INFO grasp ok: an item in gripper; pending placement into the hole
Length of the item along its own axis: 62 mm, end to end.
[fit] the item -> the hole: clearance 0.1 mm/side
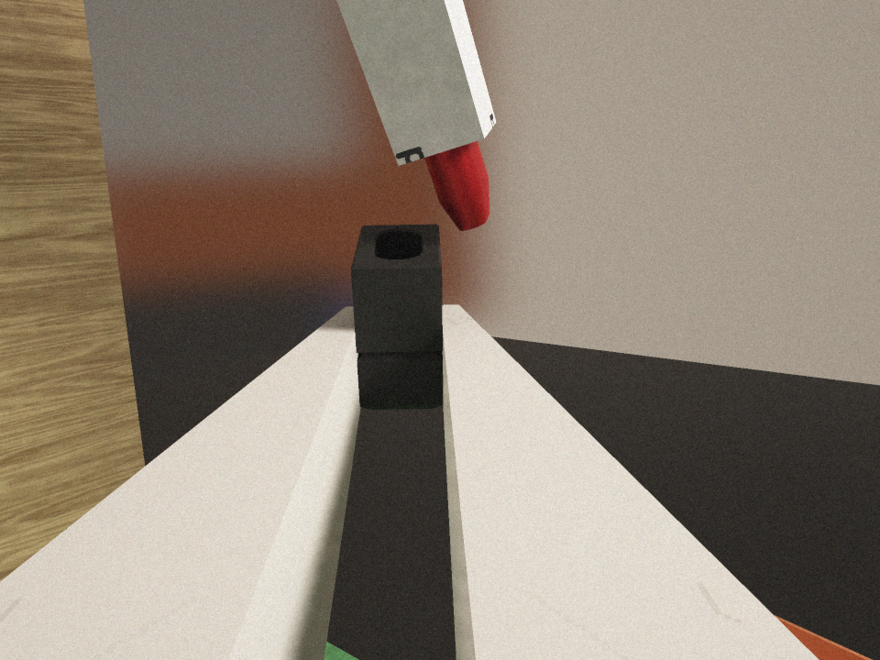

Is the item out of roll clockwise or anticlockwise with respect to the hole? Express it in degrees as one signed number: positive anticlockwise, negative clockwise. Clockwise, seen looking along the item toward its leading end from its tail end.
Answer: -11
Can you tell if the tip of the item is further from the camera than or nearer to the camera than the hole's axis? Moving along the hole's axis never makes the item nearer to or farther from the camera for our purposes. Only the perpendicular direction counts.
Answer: further
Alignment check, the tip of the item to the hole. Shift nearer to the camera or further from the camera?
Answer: nearer
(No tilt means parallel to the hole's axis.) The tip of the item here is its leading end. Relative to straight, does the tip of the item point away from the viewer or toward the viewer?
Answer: toward
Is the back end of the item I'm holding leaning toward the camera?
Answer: No.
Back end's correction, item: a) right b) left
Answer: a
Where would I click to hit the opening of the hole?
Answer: [398, 243]
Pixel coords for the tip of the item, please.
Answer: [474, 221]
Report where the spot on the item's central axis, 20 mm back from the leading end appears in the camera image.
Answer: [433, 91]
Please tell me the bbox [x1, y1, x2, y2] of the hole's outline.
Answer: [373, 229, 421, 258]
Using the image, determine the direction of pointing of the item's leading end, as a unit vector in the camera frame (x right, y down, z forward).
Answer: [0.32, 0.89, 0.33]
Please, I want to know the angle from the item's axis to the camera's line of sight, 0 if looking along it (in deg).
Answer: 78
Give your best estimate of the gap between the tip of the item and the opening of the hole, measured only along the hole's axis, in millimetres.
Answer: 2.2
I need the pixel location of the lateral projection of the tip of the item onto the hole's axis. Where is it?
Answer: [397, 228]
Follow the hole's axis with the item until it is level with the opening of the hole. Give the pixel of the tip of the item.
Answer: [474, 235]
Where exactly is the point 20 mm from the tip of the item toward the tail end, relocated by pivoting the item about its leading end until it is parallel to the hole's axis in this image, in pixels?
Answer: [476, 84]
